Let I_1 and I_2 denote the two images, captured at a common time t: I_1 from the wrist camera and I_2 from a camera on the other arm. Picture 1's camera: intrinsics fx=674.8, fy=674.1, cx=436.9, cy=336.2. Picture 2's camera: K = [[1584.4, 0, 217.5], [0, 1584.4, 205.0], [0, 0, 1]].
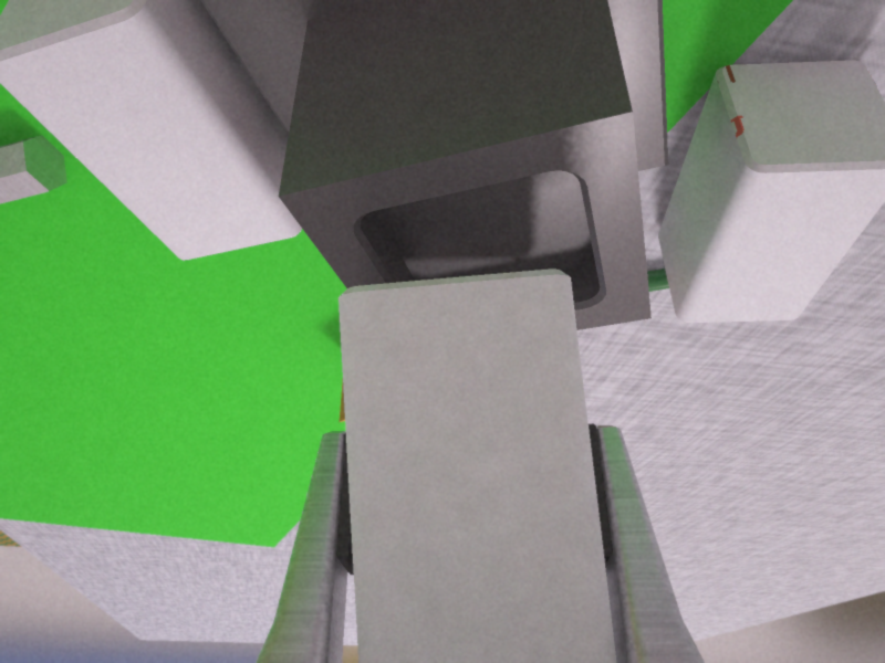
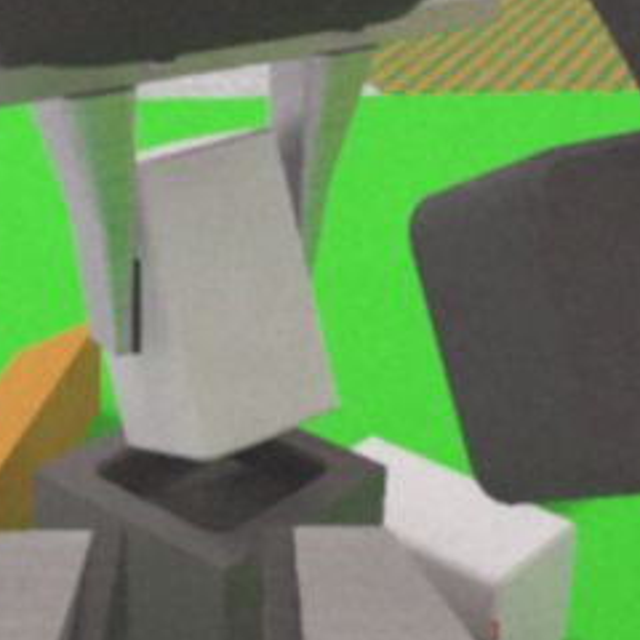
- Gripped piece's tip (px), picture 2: (232, 429)
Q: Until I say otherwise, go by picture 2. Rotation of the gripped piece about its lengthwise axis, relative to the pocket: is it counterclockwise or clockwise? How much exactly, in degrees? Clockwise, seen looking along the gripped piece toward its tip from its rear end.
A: Clockwise, 15 deg
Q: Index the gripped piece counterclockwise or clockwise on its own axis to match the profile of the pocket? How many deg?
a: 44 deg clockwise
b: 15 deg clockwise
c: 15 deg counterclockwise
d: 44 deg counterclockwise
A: c
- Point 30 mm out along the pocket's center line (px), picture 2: (215, 303)
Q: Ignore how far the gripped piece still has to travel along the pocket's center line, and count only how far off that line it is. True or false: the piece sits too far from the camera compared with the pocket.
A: True
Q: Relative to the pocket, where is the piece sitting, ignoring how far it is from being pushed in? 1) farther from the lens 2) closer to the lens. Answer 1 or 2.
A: 1
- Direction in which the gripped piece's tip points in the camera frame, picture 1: [-0.08, -0.98, 0.18]
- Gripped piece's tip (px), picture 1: (454, 302)
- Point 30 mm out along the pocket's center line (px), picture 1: (498, 473)
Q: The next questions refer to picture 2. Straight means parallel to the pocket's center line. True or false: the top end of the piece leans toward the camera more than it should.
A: False
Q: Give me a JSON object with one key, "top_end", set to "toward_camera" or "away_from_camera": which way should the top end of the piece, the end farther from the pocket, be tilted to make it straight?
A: {"top_end": "toward_camera"}
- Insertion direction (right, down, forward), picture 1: [0.00, -0.85, 0.52]
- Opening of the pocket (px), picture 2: (211, 468)
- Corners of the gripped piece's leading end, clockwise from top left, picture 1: (343, 287), (563, 267), (539, 314), (372, 328)
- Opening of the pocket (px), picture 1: (487, 265)
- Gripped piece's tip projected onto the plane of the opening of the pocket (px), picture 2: (232, 457)
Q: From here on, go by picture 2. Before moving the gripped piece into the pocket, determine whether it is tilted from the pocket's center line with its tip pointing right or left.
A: Right
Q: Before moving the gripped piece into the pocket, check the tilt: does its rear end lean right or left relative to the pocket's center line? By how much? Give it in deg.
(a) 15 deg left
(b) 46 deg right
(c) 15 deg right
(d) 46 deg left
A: a
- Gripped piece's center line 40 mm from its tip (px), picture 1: (481, 614)
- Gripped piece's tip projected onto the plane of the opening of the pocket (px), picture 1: (454, 270)
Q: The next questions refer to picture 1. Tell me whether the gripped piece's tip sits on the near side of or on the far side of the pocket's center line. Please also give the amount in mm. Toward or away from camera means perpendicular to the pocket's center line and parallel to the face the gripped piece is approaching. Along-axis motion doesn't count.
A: Far side, 0.9 mm
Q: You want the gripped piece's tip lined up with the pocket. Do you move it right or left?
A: Right
